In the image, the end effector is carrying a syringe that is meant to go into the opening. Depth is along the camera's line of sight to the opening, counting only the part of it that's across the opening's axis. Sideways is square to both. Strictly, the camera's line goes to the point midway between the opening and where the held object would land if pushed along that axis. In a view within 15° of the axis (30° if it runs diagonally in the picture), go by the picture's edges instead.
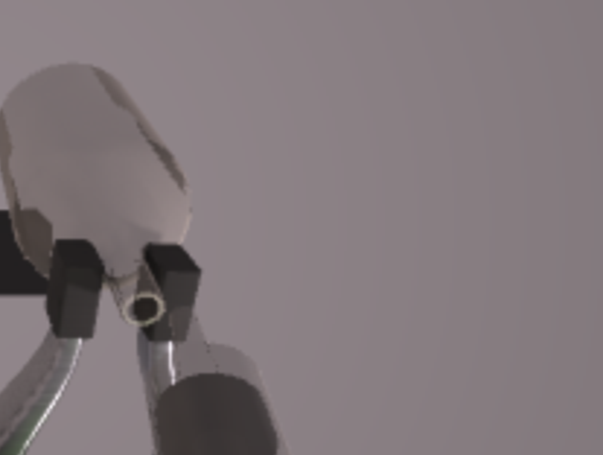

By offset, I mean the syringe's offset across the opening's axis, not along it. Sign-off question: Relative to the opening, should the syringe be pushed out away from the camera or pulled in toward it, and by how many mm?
Out away from the camera, 6 mm

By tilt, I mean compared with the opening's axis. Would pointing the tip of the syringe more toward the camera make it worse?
No

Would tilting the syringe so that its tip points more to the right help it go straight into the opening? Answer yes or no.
no

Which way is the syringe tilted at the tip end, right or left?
Right

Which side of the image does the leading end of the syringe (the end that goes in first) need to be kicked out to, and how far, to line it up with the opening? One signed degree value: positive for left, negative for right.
7°

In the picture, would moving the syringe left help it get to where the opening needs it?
Yes
